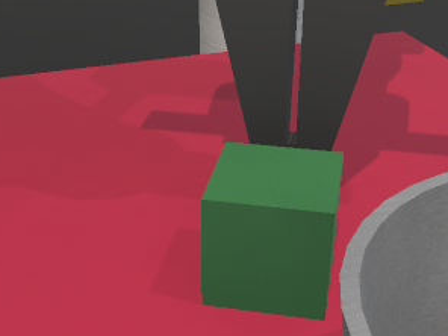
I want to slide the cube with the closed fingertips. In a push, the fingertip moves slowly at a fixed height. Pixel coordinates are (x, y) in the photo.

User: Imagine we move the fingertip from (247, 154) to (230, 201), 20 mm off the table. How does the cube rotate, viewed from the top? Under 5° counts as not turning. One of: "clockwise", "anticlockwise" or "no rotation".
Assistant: anticlockwise

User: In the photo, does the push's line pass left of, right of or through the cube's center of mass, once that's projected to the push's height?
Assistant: Left of it

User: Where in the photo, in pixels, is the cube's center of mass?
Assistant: (273, 228)

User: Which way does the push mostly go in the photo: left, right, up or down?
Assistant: down
